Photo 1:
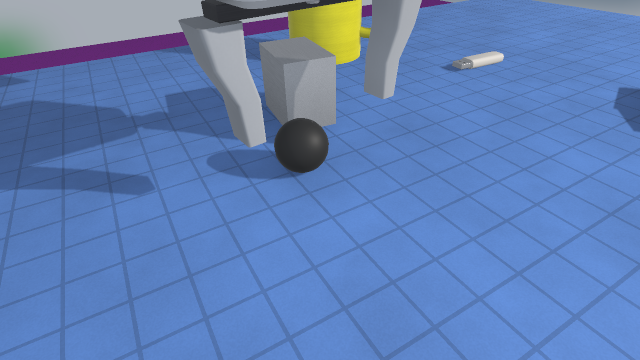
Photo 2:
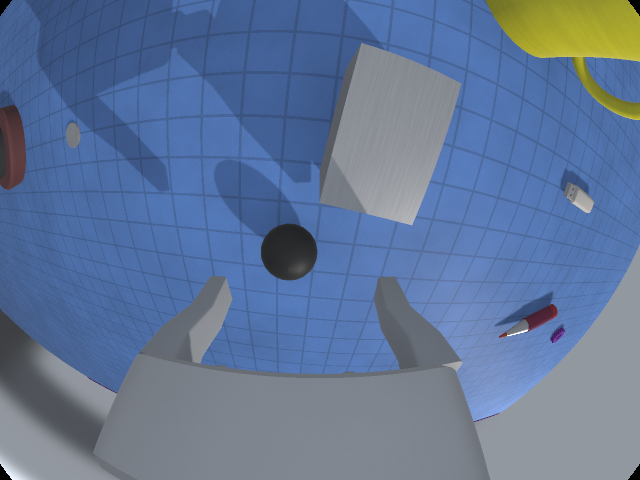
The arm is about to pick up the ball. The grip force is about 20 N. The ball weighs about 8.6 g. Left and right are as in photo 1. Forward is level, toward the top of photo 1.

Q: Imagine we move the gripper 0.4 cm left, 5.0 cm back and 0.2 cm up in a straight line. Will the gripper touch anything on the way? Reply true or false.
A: false
